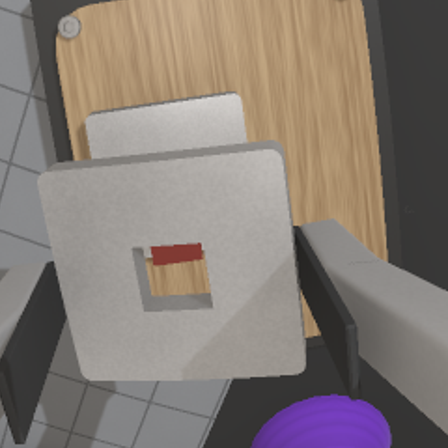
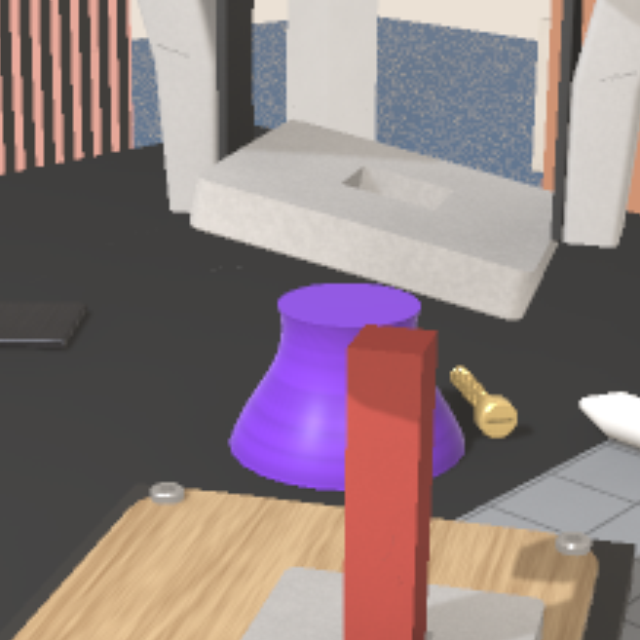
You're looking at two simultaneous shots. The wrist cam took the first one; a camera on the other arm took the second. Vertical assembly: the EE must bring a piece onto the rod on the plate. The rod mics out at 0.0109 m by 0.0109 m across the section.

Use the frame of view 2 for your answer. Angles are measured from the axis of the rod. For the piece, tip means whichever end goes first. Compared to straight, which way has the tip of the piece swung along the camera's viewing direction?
Away from the camera

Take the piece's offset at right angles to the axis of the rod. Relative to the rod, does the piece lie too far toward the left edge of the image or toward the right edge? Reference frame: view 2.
It lies too far toward the left edge.

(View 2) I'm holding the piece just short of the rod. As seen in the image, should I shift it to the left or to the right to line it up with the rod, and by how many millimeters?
To the right, 1 mm

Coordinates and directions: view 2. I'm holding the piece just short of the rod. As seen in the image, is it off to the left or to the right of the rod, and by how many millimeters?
To the left, 1 mm

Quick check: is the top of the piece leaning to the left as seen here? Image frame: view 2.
No.

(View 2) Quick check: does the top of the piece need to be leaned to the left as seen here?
Yes.
